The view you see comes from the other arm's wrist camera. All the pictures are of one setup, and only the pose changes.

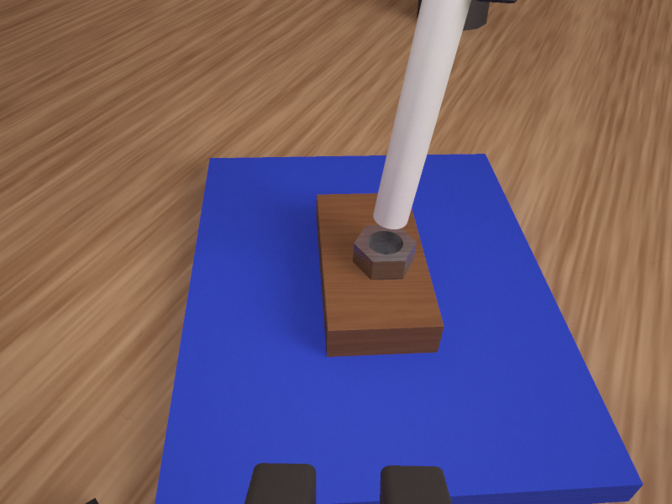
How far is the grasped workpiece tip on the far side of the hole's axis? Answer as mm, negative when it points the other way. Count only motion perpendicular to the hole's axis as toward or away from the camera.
5.6
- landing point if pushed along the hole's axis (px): (388, 233)

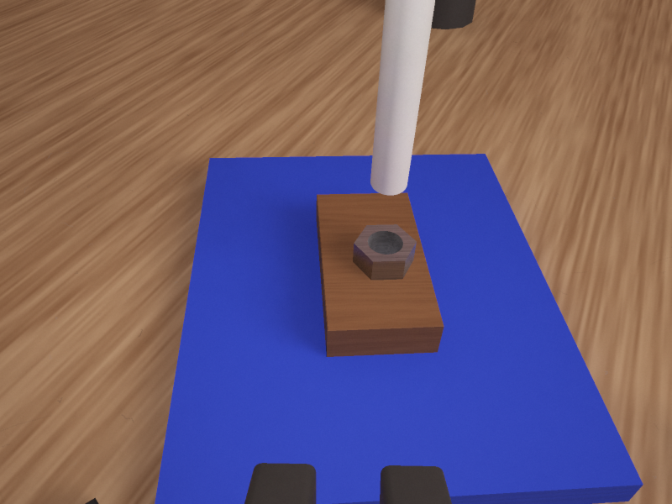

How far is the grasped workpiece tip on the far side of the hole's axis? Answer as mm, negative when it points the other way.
5.8
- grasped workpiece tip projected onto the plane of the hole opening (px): (383, 232)

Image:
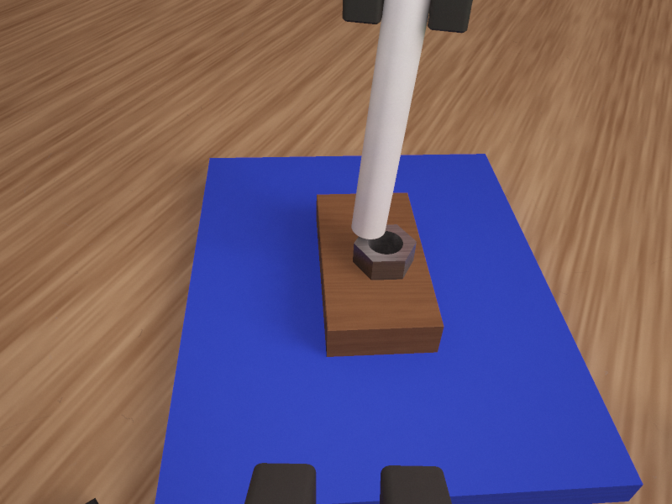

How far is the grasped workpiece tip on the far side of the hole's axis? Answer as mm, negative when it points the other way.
6.8
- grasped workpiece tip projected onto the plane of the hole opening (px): (368, 229)
